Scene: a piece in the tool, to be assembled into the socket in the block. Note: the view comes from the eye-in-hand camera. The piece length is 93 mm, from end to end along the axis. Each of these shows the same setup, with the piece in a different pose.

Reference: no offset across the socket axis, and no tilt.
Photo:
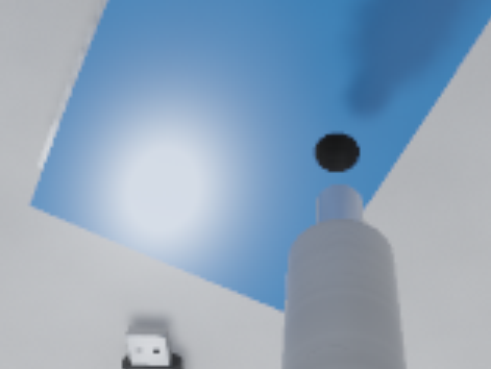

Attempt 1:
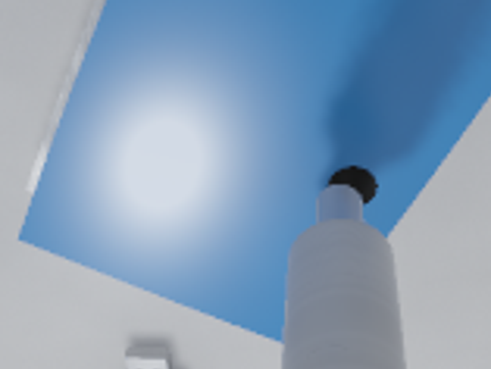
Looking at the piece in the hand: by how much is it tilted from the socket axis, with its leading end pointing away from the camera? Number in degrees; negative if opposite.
3
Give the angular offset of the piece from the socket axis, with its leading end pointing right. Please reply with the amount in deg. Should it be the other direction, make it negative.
0

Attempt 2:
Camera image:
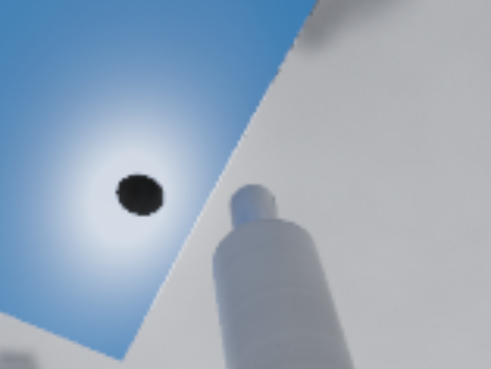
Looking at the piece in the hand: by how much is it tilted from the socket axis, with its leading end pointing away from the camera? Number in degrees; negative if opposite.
3
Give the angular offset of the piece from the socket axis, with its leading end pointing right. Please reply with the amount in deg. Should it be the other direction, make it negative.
-11
